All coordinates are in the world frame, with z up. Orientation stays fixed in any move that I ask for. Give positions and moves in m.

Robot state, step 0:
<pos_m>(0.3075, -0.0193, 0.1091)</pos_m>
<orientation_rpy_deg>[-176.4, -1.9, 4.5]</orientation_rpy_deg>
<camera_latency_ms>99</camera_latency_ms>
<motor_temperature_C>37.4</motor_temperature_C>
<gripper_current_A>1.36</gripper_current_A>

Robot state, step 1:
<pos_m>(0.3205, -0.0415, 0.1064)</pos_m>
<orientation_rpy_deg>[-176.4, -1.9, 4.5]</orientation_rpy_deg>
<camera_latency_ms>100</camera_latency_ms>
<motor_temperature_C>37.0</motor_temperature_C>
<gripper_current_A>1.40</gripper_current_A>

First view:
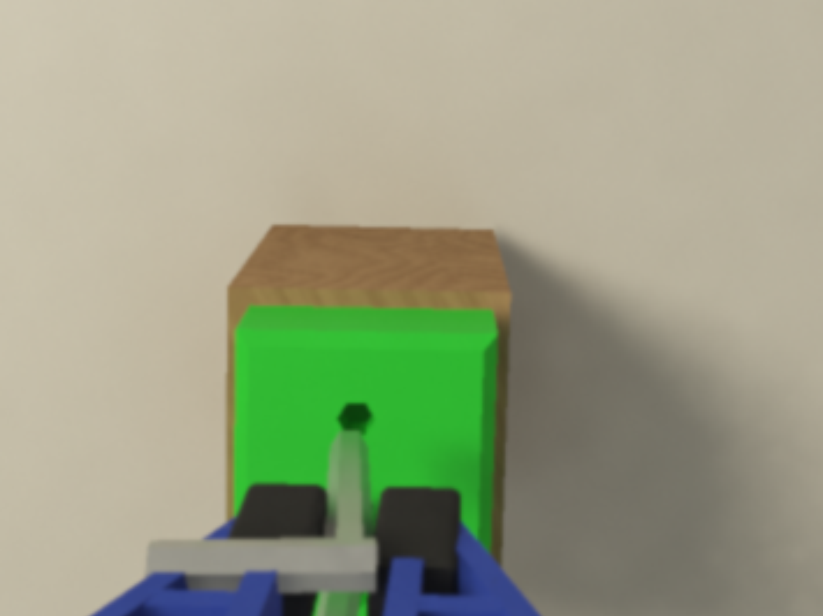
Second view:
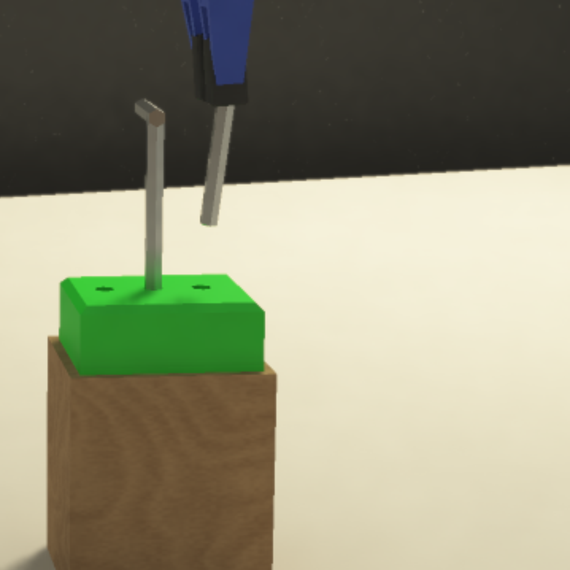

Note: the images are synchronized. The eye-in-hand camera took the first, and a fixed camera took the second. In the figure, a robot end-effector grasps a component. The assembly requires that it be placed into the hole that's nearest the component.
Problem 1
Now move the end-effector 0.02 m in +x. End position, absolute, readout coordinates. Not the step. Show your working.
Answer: Now at (0.3205, -0.0415, 0.1064)
Move by (0.0200, 0.0000, 0.0000)
x: 0.3205 + 0.0200 = 0.3405
y: -0.0415 + 0.0000 = -0.0415
z: 0.1064 + 0.0000 = 0.1064
=> (0.3405, -0.0415, 0.1064)

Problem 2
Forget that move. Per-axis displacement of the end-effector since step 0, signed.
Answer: (0.0130, -0.0222, -0.0027)

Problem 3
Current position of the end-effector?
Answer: (0.3205, -0.0415, 0.1064)
